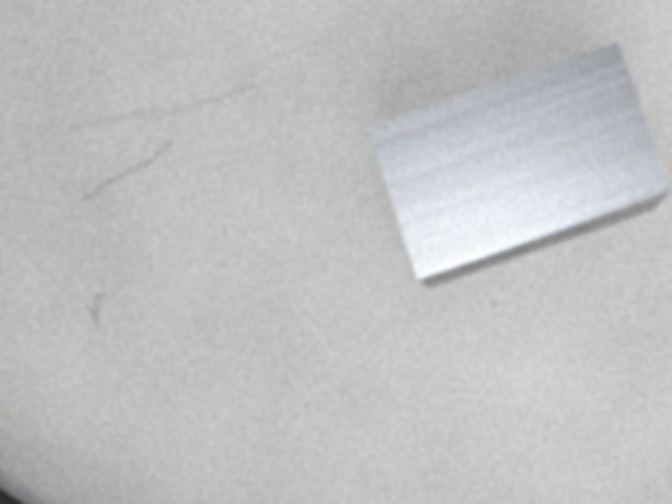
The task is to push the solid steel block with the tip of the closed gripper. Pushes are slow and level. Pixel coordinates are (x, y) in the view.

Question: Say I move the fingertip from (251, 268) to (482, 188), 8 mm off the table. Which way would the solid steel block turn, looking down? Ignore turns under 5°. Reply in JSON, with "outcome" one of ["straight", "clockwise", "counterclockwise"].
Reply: {"outcome": "straight"}
